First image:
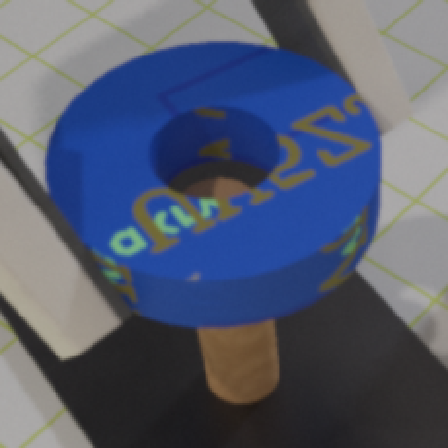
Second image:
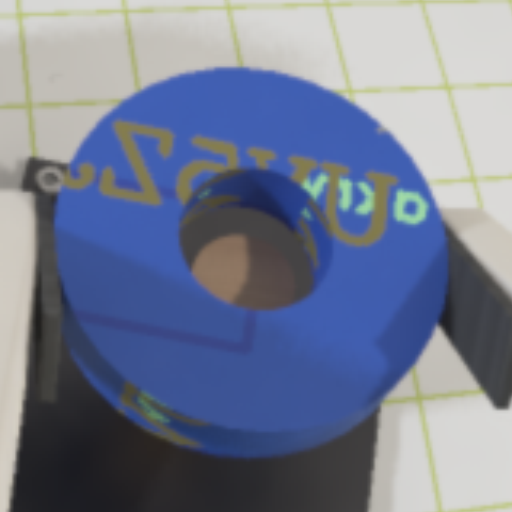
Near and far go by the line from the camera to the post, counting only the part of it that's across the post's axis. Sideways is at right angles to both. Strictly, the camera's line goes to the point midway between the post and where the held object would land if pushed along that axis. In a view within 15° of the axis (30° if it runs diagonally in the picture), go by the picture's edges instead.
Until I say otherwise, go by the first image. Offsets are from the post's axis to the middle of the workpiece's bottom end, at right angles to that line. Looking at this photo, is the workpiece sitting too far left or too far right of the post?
It's sitting too far right.
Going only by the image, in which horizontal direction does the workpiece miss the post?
Rightward
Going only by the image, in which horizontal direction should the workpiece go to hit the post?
Leftward
